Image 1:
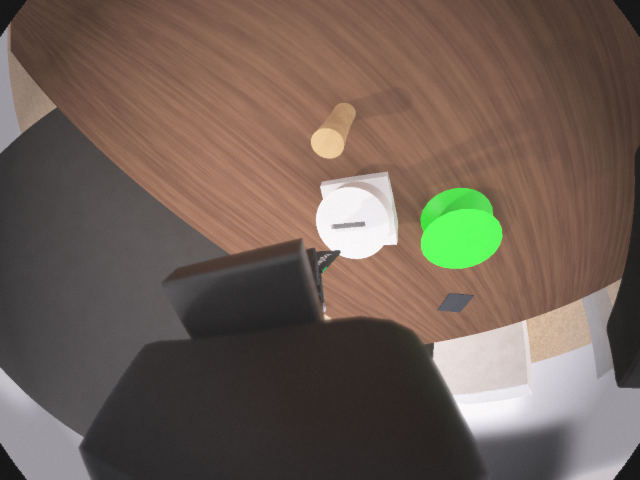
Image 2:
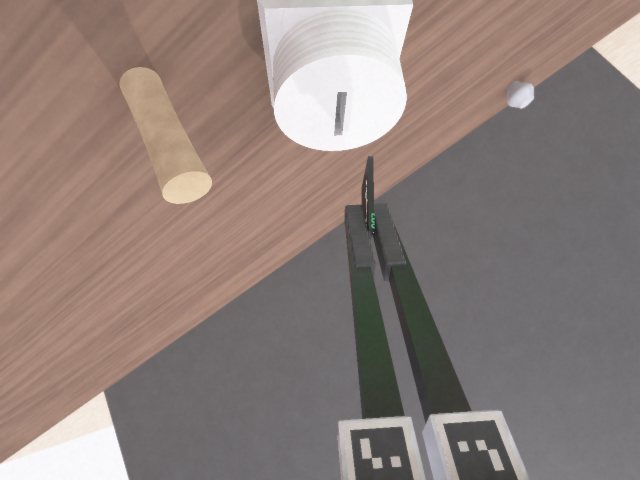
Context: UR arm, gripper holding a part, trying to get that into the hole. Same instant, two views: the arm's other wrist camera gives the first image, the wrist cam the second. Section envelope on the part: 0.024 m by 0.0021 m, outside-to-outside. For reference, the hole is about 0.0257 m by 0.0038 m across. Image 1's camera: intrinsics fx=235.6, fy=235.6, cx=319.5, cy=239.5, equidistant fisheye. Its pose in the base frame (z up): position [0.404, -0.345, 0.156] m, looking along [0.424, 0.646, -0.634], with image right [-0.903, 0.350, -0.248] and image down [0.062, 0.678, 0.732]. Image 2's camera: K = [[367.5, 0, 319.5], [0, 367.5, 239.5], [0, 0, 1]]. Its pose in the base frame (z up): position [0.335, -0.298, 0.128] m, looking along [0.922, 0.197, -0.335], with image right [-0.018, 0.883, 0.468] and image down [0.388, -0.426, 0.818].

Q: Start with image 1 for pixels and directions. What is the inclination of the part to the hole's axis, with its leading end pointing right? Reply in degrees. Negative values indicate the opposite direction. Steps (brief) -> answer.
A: Leading end at (323, 252)
10 mm back along its center line: (318, 257)
If it were straight, that would be at (318, 259)
The difference has a component of 0.2 px left
At about 1.5 px/mm, that's 0.2 / 1.5 = 0.1 mm
Its rear end leans asin(0.1 / 10) = 1° that way, so its leading end points right
Answer: 1

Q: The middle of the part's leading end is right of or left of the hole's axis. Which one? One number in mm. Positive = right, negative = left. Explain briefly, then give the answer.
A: Leading end at (323, 252), hole at (347, 225)
Gap along the axis ≈ 20.1 mm
Pushed straight in, it lands at (333, 240)
Its miss has a component of 13.6 px left
Scale that way ≈ 1.34 px/mm
Offset = 13.6 / 1.34 = 10.1 mm
Answer: -10.1

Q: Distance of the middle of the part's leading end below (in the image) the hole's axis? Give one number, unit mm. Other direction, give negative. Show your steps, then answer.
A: Leading end at (323, 252), hole at (347, 225)
Gap along the axis ≈ 20.1 mm
Pushed straight in, it lands at (333, 240)
Its miss has a component of 17.1 px down in the image
Scale that way ≈ 1.28 px/mm
Offset = 17.1 / 1.28 = 13.4 mm
Answer: 13.4

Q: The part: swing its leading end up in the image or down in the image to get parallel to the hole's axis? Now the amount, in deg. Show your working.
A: Leading end at (323, 252)
10 mm back along its center line: (318, 257)
If it were straight, that would be at (318, 259)
The difference has a component of 1.5 px up in the image
At about 1.38 px/mm, that's 1.5 / 1.38 = 1.1 mm
Its rear end leans asin(1.1 / 10) = 6° that way, so its leading end points down in the image
Answer: up, 6°

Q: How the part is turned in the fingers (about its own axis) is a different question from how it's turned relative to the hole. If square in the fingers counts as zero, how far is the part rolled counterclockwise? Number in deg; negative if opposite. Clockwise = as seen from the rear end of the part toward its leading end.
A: 0

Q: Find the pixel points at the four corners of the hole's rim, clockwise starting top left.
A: (330, 224), (364, 221), (365, 226), (331, 229)

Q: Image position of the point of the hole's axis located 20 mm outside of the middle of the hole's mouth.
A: (339, 236)

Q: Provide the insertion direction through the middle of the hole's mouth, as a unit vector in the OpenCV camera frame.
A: [0.37, -0.39, 0.84]

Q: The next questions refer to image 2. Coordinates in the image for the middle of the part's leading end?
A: (366, 172)

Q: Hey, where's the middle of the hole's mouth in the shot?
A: (340, 115)

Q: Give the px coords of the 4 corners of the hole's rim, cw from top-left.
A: (337, 92), (347, 91), (342, 135), (333, 135)

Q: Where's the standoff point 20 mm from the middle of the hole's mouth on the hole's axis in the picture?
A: (344, 155)

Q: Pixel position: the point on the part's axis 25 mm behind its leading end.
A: (367, 225)

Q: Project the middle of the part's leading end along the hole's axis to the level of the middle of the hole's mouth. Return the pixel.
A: (361, 134)

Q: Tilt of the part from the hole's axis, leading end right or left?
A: right

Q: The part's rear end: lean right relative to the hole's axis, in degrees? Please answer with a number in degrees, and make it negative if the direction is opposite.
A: -6
